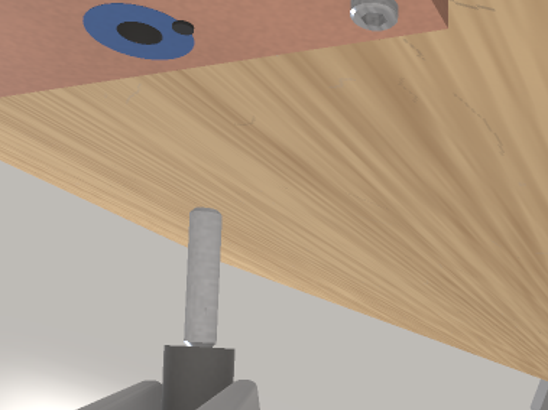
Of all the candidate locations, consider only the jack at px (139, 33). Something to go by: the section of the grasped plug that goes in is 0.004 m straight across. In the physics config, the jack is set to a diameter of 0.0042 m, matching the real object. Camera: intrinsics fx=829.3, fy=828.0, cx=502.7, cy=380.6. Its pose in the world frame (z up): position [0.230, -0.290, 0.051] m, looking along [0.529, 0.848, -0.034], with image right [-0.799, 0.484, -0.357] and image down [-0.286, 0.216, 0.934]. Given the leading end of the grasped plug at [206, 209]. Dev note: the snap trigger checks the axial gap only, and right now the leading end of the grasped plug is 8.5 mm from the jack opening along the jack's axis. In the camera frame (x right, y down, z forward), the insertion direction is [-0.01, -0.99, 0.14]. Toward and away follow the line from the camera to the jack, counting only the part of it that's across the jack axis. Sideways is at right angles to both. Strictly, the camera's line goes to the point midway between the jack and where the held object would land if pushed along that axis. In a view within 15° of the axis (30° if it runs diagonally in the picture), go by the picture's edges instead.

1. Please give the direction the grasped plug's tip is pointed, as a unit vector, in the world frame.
[0.24, -0.20, -0.95]
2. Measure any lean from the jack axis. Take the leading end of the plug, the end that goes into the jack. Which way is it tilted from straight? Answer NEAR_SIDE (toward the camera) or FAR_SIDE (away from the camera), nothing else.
NEAR_SIDE
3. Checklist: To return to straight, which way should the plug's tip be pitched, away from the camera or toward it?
The tip should be pitched 9.2° away from the camera.
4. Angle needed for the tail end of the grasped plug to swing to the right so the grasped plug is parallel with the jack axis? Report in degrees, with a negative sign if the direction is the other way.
-0.2
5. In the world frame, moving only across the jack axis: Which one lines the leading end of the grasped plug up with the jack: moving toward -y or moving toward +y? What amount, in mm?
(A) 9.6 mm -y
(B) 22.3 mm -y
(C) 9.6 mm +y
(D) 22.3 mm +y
B
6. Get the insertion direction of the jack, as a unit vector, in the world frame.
[0.36, -0.10, -0.93]
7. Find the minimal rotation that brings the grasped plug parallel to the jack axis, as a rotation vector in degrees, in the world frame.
[5, -7, 3]
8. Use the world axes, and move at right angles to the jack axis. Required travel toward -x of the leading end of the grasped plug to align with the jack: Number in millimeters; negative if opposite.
15.4
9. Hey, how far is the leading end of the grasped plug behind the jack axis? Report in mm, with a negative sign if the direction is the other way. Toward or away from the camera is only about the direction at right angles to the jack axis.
26.2
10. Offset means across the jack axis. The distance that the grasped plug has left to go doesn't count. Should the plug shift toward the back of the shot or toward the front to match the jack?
Toward the front
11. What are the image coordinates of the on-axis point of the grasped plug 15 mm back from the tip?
[201, 324]
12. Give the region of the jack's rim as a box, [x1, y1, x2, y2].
[116, 21, 162, 44]
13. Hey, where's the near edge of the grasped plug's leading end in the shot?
[206, 207]
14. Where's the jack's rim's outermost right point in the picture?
[162, 37]
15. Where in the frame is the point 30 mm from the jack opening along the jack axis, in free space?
[123, 329]
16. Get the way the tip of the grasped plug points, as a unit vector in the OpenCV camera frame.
[0.05, -1.00, -0.01]
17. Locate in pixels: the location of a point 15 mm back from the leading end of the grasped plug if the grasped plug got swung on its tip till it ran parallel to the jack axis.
[201, 322]
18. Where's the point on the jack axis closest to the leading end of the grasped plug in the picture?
[135, 114]
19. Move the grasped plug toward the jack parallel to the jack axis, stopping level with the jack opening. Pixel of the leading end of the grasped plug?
[208, 147]
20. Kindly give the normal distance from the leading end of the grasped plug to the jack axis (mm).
27.3
